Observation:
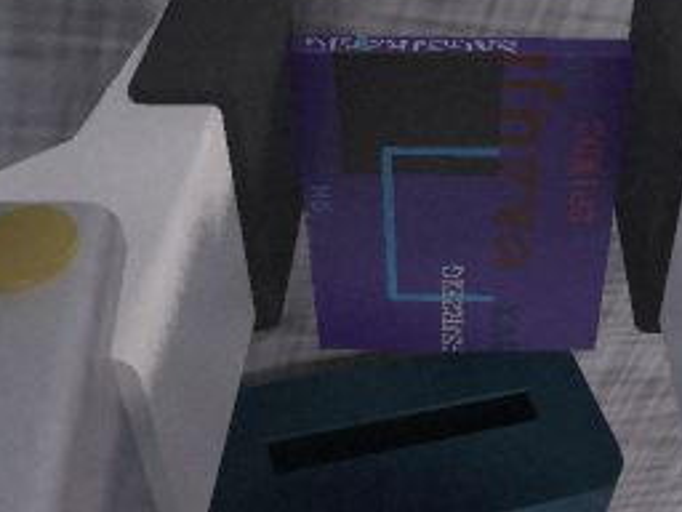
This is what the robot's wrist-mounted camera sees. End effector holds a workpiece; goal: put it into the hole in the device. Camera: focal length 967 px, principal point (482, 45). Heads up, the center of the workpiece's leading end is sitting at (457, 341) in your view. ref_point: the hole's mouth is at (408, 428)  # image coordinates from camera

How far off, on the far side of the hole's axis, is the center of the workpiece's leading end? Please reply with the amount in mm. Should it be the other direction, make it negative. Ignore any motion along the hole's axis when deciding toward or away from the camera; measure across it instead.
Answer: 1.7
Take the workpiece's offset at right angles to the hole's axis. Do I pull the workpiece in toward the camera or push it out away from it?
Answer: Pull it in toward the camera, 1.7 mm.
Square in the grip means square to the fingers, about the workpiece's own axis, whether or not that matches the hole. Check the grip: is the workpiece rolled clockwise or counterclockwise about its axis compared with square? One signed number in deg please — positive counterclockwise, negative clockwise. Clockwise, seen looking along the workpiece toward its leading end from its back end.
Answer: 0
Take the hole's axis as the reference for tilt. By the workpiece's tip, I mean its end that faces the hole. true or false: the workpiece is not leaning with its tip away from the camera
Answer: false
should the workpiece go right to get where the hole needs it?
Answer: no
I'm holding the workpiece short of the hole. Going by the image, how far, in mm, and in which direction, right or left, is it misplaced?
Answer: 3.1 mm, right
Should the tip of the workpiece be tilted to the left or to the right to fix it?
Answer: The tip should be tilted to the left.
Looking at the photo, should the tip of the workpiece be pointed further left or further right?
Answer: It should be pointed further left.
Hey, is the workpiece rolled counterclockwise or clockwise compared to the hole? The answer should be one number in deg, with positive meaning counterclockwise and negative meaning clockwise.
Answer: -18
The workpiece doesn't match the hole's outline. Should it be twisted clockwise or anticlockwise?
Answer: anticlockwise
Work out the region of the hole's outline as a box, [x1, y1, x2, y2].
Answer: [268, 389, 538, 472]
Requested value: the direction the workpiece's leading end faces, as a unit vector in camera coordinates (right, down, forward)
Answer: [-0.02, 0.82, 0.57]
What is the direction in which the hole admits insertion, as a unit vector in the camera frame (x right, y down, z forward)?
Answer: [-0.14, 0.84, 0.52]
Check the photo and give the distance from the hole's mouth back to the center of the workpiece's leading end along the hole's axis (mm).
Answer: 10.7 mm
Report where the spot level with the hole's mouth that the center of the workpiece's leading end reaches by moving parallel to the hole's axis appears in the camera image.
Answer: (443, 419)
